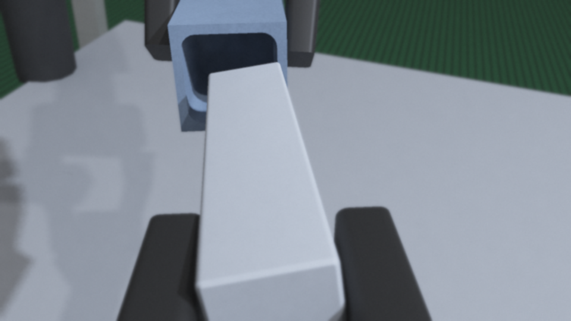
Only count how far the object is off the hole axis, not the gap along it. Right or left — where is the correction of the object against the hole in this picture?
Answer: Left
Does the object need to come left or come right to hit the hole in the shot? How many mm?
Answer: Left, 5.5 mm
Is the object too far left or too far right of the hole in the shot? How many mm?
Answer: Right, 5.5 mm
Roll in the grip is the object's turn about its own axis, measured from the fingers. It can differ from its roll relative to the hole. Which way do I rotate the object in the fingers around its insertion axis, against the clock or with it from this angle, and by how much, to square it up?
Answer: With the clock, 7.1°
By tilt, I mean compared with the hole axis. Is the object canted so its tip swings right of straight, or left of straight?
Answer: Left
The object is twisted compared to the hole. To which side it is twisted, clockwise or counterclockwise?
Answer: Counterclockwise
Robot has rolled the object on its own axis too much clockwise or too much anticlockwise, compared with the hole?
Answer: anticlockwise
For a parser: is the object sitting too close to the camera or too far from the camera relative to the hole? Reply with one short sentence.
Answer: It is too far from the camera.
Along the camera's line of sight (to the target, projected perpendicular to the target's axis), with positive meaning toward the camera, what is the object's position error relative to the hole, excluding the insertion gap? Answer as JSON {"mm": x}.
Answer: {"mm": -4.5}
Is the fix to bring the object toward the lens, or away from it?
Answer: Toward the lens, 4.5 mm.
